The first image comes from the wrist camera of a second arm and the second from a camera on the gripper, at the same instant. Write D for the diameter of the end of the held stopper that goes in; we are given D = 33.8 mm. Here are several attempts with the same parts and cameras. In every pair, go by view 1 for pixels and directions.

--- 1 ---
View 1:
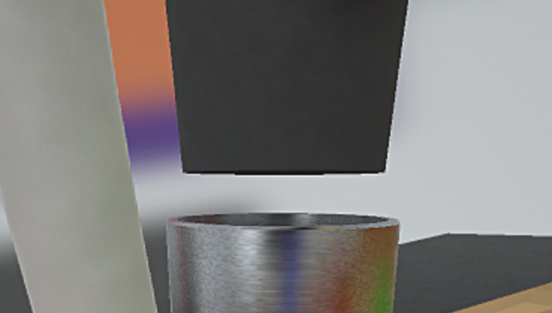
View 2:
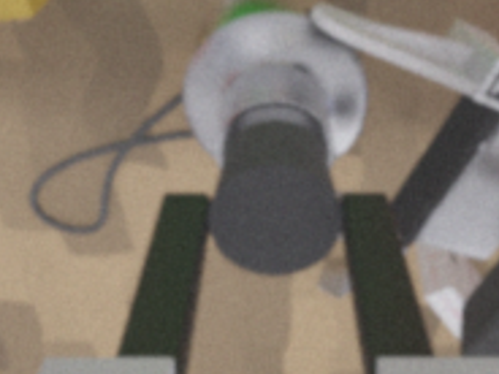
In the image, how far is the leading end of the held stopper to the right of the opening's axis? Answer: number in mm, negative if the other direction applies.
0.0
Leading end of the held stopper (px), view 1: (282, 173)

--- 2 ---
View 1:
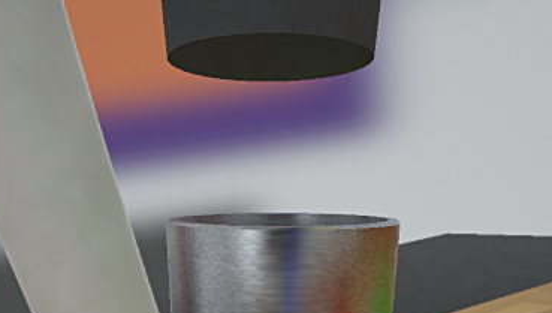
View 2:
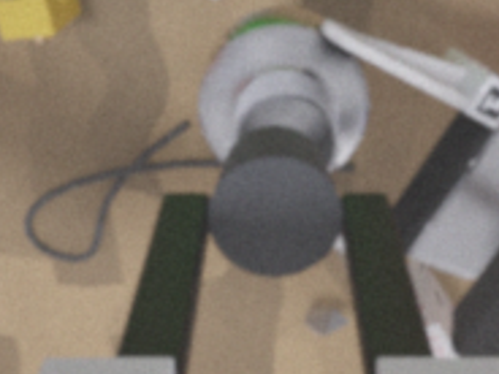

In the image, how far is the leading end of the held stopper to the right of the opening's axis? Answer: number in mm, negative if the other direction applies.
-2.3
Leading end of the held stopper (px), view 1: (270, 61)

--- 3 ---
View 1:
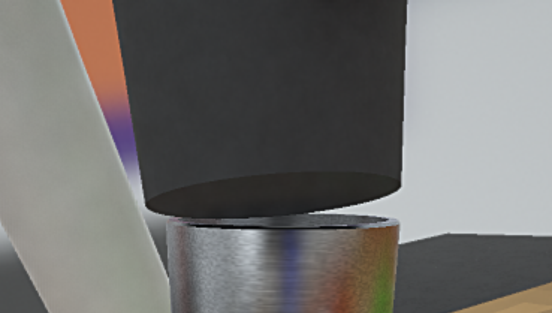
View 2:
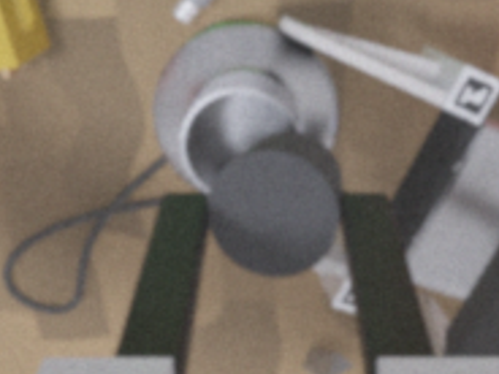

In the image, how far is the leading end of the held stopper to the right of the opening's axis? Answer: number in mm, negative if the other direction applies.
-1.5
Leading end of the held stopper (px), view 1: (272, 200)
